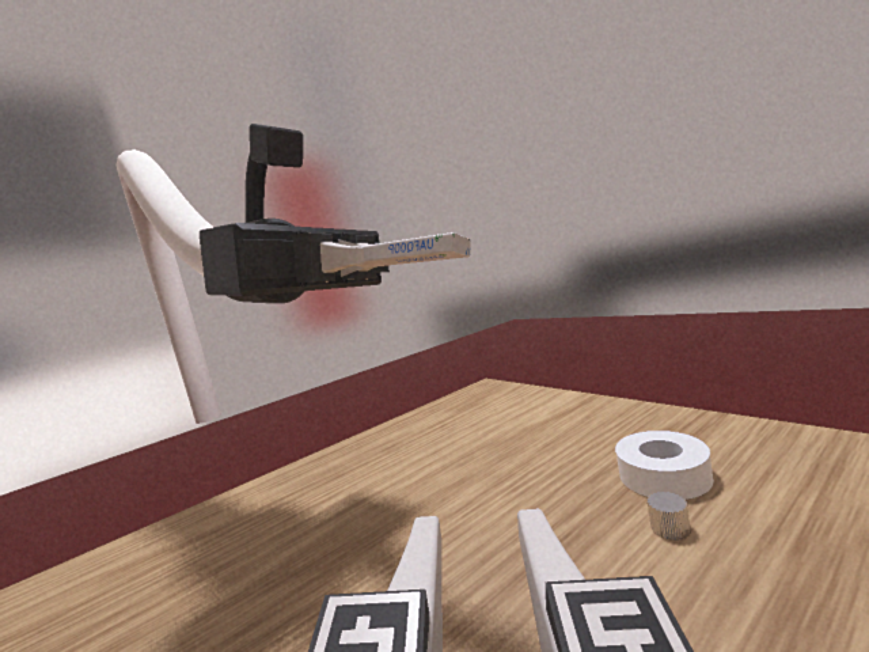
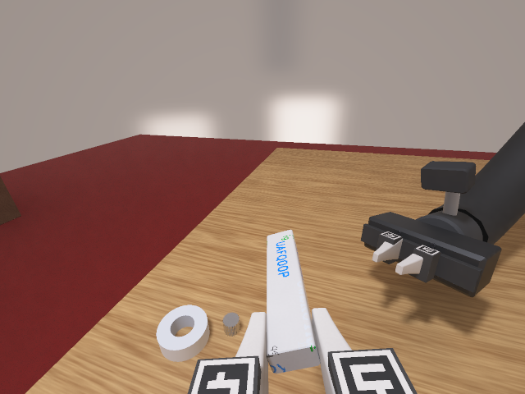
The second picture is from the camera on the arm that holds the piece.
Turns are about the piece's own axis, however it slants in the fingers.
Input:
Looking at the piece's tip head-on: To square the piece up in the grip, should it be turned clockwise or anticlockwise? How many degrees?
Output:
11 deg anticlockwise

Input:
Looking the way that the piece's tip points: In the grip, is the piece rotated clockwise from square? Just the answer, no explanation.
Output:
No

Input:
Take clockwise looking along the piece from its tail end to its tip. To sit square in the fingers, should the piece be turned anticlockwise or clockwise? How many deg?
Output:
11 deg clockwise

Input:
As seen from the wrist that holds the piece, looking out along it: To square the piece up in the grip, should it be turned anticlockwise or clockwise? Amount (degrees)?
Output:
11 deg clockwise
